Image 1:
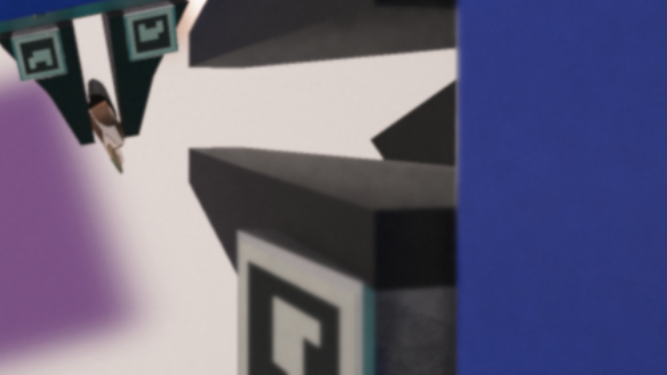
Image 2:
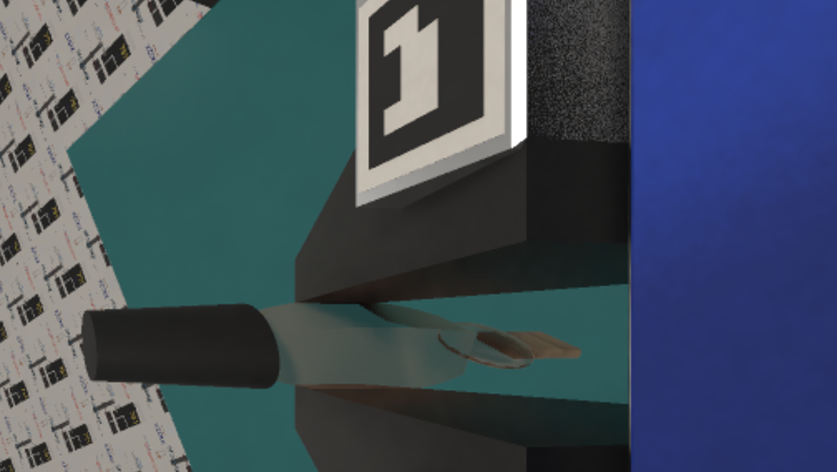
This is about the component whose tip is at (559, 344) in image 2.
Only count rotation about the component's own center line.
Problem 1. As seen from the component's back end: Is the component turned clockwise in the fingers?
yes
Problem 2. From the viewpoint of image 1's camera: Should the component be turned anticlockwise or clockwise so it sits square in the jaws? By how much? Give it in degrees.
clockwise, 21°
